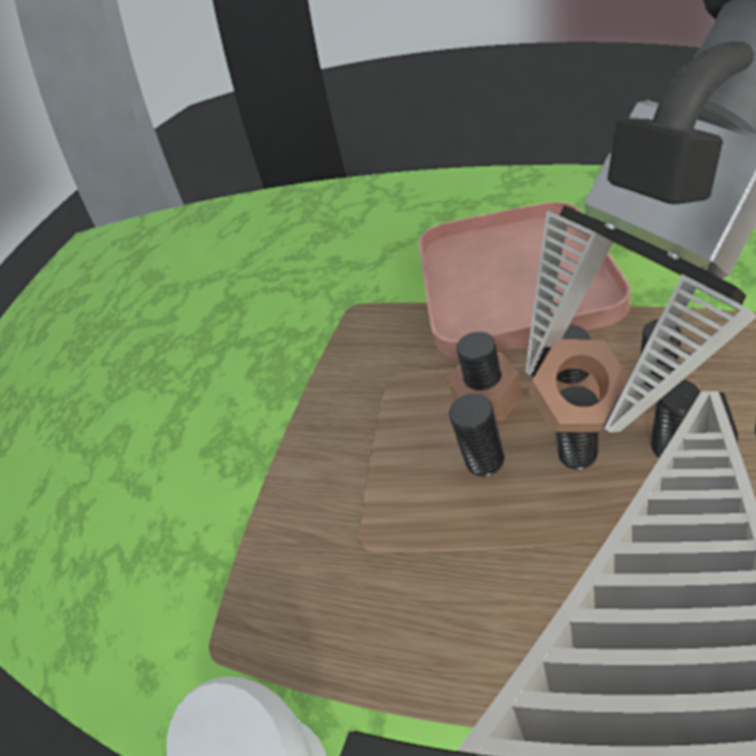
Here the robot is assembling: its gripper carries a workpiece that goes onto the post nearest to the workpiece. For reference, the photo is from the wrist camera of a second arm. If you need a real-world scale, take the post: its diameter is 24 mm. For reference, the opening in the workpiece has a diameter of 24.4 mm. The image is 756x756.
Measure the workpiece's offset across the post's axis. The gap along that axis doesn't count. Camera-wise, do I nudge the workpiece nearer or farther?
farther

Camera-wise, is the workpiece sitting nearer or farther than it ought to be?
nearer

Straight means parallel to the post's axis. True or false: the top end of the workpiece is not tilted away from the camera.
True

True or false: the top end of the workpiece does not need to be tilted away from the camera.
False

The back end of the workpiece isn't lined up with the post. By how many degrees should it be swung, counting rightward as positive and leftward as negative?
-10.9°

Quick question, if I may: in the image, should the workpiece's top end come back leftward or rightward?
It should come back 10.9° leftward.
